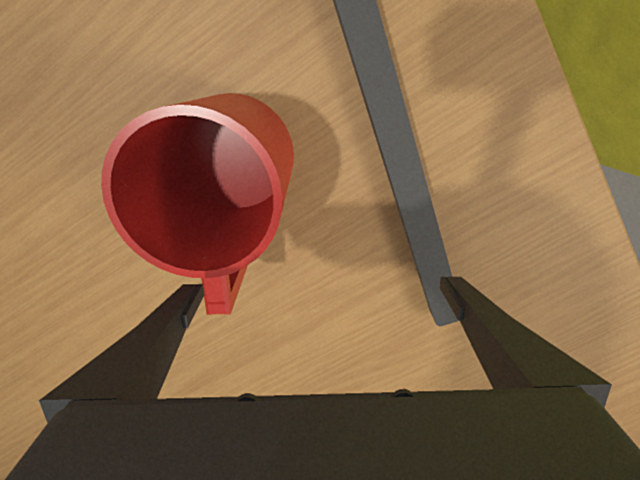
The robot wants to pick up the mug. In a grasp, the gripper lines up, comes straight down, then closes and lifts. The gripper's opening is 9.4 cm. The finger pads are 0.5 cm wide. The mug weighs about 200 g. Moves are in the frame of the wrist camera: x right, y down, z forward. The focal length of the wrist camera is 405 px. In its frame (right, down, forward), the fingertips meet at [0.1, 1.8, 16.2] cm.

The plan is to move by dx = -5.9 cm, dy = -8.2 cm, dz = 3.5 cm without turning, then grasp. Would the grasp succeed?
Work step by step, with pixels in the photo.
Open fingertips: [103, 111] and [297, 106]
Their height above the table: 4.5 cm
Way in: clear.
The fingers overlap it by 4.9 cm from their tips.
They meet a corner or a slope.
That's too steep for friction to hold.
Answer: No.
